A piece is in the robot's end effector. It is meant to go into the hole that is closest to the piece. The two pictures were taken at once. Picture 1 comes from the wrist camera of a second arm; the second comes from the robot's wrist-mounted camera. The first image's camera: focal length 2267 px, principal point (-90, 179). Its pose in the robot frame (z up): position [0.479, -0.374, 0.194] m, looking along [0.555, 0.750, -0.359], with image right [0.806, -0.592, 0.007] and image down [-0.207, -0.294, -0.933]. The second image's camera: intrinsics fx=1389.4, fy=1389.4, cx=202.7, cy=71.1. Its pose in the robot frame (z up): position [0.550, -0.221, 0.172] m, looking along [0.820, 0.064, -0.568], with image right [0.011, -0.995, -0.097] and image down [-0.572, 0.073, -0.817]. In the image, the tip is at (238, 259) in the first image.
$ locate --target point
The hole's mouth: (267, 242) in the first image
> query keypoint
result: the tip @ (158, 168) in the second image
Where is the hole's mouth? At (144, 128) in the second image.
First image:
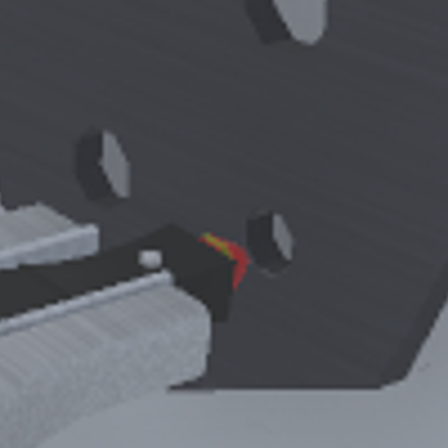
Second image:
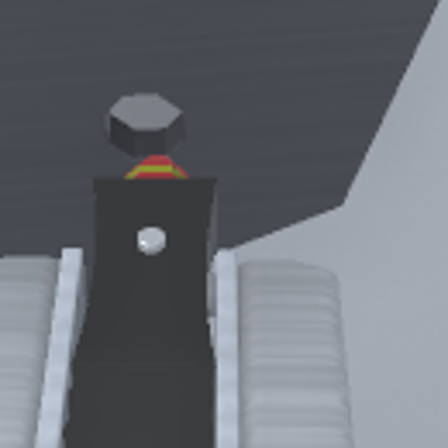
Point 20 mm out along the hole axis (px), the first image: (134, 283)
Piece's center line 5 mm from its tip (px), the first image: (205, 269)
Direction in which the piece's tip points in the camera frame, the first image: [0.81, -0.21, 0.55]
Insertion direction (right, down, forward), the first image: [0.81, -0.21, 0.55]
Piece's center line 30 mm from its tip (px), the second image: (142, 434)
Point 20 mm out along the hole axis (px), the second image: (132, 278)
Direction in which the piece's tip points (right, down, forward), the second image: [0.01, -0.57, 0.82]
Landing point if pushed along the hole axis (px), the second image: (160, 127)
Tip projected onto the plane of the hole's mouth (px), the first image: (276, 247)
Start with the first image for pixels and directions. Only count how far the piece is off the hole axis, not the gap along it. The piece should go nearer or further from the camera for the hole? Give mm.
Further, 1.3 mm.
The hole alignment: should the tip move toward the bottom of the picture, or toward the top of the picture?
Up
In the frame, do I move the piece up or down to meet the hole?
up
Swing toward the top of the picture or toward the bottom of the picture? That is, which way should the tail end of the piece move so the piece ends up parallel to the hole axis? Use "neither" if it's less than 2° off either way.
neither
